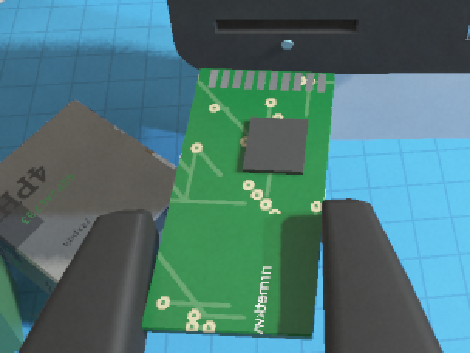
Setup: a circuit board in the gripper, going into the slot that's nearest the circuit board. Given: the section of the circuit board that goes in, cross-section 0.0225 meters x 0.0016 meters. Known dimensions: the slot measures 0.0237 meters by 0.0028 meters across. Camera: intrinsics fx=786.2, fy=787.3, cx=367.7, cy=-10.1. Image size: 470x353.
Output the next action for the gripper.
Tilt the circuit board's back end 6° right, pivoting on its tip. Turn it 3° clockwise, as seen from its back end. Move the circuit board 3.0 mm right and 3.6 mm toward the camera. Then push it straight in.
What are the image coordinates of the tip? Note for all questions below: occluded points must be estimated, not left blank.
[268, 72]
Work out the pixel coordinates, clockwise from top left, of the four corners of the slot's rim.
[216, 21], [356, 20], [355, 31], [217, 32]
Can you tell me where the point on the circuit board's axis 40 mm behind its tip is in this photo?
[230, 315]
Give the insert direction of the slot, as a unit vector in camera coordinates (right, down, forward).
[-0.06, -0.72, 0.69]
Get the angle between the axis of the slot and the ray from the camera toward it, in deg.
49°
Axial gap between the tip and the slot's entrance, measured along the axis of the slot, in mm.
7.2 mm
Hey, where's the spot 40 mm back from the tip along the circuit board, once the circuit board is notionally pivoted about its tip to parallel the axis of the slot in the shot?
[260, 312]
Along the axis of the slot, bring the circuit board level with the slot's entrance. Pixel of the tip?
[269, 39]
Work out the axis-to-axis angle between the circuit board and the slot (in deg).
6°
